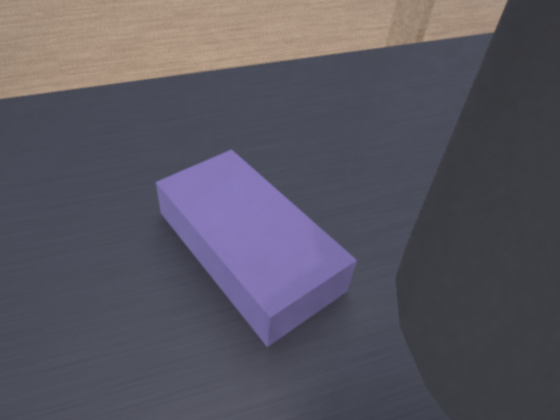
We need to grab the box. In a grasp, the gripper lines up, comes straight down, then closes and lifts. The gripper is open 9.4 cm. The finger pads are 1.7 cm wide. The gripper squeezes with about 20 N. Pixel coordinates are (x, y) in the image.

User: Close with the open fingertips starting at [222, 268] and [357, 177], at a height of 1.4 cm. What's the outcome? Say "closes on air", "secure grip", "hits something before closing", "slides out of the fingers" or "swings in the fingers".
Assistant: hits something before closing
